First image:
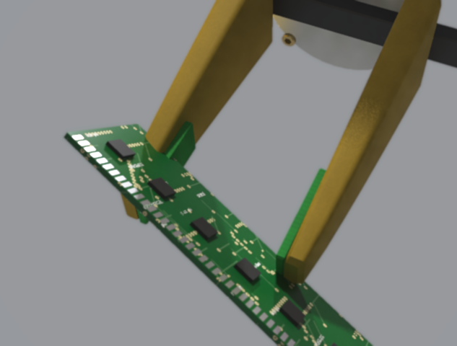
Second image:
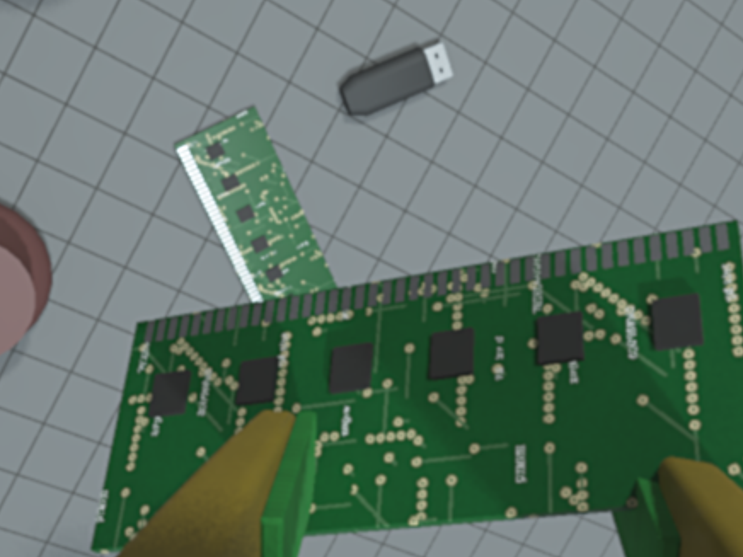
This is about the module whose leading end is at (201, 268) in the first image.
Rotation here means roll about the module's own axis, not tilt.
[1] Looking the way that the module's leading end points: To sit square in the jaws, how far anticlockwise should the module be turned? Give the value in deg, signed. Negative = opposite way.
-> -23
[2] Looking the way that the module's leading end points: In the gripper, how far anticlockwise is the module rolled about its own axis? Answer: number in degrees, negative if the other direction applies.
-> +23
